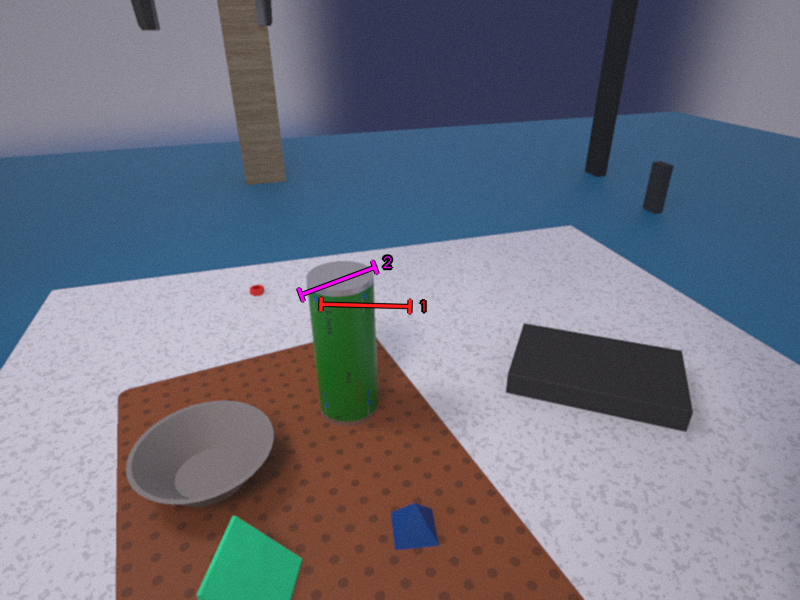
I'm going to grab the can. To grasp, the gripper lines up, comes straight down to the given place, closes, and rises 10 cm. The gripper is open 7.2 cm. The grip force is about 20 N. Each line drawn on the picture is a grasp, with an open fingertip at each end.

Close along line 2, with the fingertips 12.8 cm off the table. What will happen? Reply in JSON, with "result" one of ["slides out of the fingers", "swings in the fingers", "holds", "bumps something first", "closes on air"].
{"result": "holds"}

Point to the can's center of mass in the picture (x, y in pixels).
(345, 345)
